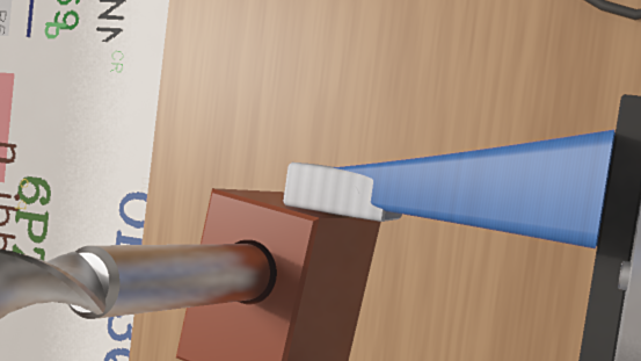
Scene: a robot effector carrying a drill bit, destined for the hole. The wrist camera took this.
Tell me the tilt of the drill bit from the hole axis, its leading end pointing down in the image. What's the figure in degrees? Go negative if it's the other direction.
1
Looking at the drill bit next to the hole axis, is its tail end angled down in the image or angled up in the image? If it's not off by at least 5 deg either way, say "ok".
ok
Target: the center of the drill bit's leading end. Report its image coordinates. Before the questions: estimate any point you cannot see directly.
(247,271)
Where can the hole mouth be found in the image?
(248,271)
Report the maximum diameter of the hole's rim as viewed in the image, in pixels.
65
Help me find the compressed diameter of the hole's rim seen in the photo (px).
56
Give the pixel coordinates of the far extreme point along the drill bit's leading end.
(228,273)
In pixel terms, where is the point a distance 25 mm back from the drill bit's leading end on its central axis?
(178,276)
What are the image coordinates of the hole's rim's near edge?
(276,268)
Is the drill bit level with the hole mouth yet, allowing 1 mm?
yes
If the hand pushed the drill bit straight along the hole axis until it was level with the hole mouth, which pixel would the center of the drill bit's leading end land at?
(248,271)
